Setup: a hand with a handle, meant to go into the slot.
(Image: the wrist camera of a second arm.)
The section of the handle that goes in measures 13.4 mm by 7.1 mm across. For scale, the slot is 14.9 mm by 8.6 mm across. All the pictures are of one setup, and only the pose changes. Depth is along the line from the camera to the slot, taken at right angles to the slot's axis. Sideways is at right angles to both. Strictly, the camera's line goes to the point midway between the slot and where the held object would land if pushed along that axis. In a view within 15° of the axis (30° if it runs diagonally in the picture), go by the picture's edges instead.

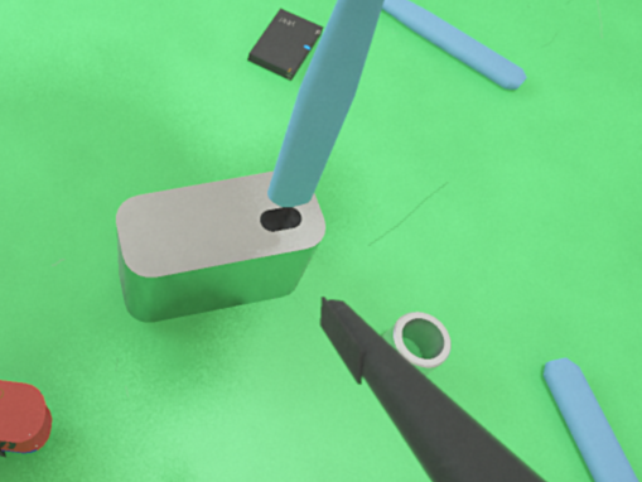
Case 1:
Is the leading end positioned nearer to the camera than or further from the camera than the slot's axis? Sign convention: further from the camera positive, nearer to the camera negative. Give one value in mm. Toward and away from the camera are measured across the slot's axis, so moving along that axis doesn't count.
-11

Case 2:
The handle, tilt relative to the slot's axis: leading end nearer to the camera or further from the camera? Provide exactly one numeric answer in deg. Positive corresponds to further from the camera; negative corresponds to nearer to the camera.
-1
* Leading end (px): (287, 200)

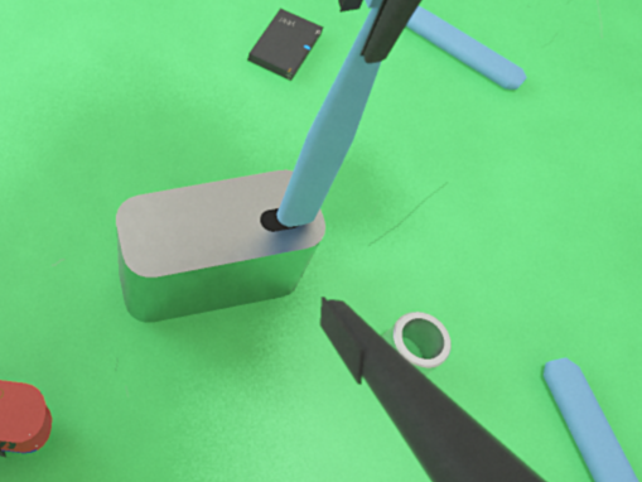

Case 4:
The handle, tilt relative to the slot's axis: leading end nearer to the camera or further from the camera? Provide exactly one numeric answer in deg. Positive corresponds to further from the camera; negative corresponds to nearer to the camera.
0
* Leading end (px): (294, 220)

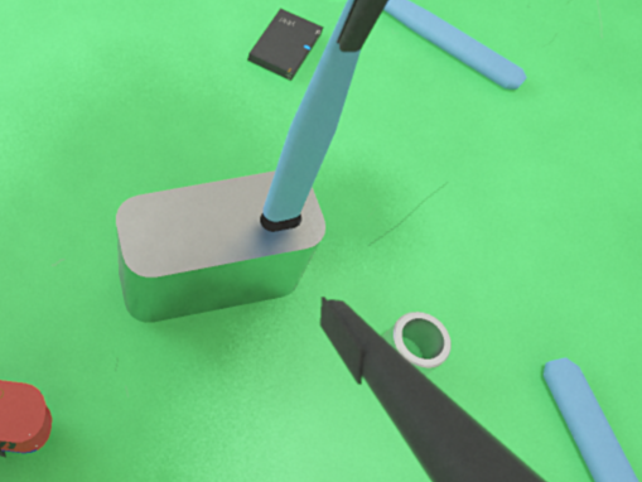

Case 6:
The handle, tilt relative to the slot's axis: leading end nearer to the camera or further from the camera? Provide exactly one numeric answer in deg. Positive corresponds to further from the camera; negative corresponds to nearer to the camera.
0
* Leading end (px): (280, 215)

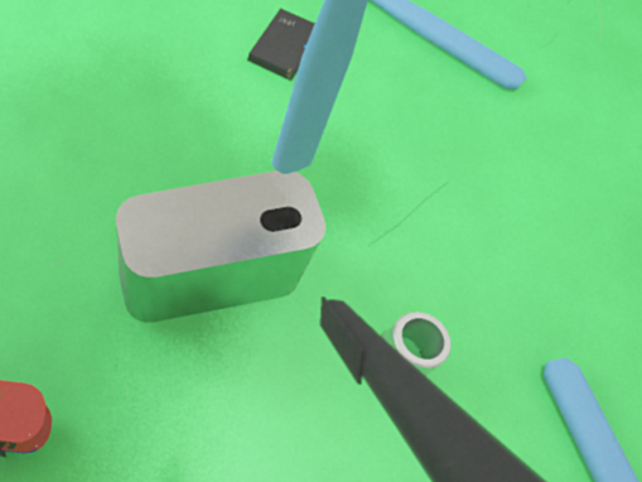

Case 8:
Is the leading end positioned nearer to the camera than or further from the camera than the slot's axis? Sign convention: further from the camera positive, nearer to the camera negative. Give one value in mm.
+4

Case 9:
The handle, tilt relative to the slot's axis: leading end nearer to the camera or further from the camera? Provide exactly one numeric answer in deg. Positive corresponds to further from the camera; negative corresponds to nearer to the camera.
-1
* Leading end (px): (290, 167)
